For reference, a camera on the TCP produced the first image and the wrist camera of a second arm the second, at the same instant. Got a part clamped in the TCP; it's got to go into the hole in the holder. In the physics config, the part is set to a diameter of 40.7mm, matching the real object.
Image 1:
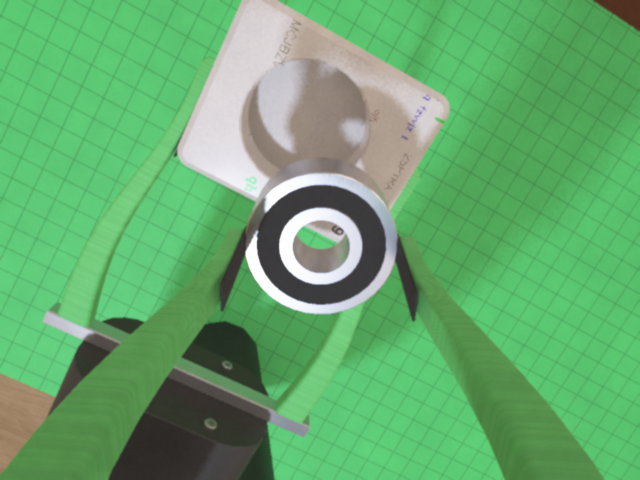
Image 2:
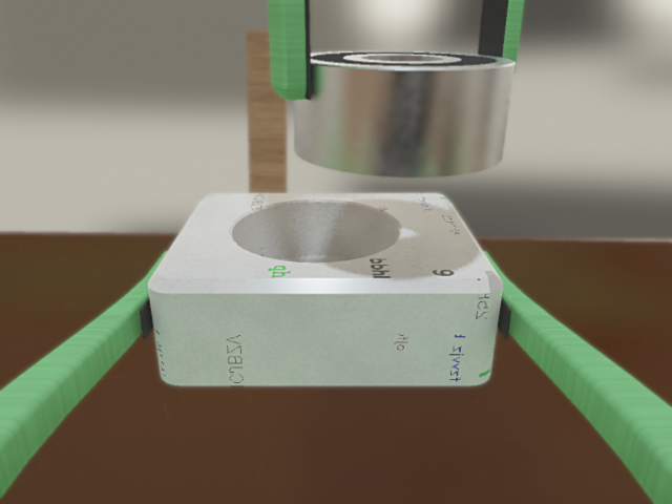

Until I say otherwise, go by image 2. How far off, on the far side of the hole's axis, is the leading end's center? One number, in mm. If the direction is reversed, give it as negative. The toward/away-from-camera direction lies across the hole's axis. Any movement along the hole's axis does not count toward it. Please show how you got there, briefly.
Leading end at [396, 149], hole at [316, 226]
Gap along the axis ≈ 23.9 mm
Pushed straight in, it lands at [390, 258]
Its miss has a component of 30.6 px toward the camera
Scale that way ≈ 1.67 px/mm
Offset = 30.6 / 1.67 = 18.3 mm
Answer: -18.3
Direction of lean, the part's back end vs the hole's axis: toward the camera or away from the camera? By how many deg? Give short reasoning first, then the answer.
Leading end at [396, 149]
10 mm back along its center line: [399, 98]
If it were straight, that would be at [399, 98]
The difference has a component of 0.0 px away from the camera
At about 0.87 px/mm, that's 0.0 / 0.87 = 0.0 mm
Its back end leans asin(0.0 / 10) = 0° that way
Answer: 0°
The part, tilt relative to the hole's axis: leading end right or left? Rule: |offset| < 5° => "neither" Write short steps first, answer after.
Leading end at [396, 149]
10 mm back along its center line: [399, 98]
If it were straight, that would be at [399, 98]
The difference has a component of 0.4 px right
At about 5.24 px/mm, that's 0.4 / 5.24 = 0.1 mm
Its back end leans asin(0.1 / 10) = 1° that way, so its leading end points left
Answer: neither
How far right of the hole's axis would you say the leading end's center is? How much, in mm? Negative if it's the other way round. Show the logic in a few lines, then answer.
Leading end at [396, 149], hole at [316, 226]
Gap along the axis ≈ 23.9 mm
Pushed straight in, it lands at [390, 258]
Its miss has a component of 75.1 px right
Scale that way ≈ 4.31 px/mm
Offset = 75.1 / 4.31 = 17.4 mm
Answer: 17.4
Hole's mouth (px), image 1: [305, 127]
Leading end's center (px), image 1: [321, 224]
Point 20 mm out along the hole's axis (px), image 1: [302, 139]
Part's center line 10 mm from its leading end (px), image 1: [321, 237]
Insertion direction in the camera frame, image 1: [0.03, -0.36, 0.93]
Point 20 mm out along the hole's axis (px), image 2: [315, 146]
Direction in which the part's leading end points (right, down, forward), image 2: [-0.01, 0.92, 0.39]
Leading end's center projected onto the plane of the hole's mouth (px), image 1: [321, 200]
